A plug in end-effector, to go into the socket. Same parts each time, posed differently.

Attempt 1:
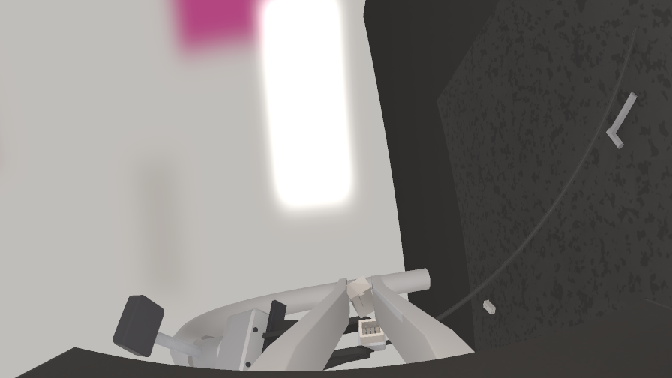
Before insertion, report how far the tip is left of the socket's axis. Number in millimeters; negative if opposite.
+2
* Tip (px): [365, 308]

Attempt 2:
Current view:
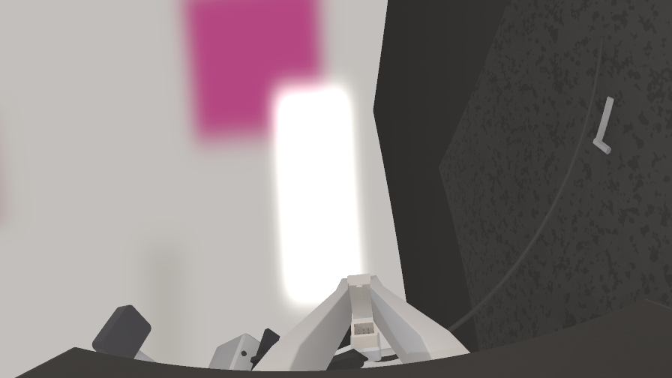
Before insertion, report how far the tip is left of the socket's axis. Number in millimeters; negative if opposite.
0
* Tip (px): [362, 313]
